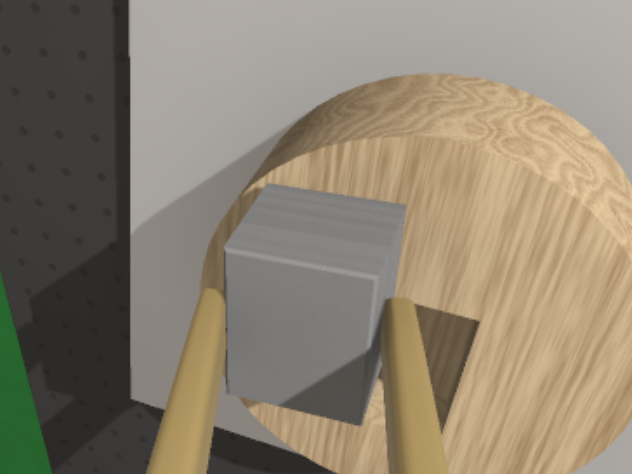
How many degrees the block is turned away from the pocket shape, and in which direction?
5° counterclockwise

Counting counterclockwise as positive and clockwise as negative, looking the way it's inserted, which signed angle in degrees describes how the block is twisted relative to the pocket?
5°

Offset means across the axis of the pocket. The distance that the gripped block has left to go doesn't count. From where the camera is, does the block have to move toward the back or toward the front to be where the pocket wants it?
back

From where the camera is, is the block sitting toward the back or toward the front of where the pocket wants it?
front

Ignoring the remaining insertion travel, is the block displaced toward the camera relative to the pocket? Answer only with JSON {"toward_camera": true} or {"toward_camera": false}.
{"toward_camera": true}

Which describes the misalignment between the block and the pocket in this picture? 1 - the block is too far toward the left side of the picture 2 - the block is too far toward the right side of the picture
1

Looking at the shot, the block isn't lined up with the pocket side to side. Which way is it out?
Left
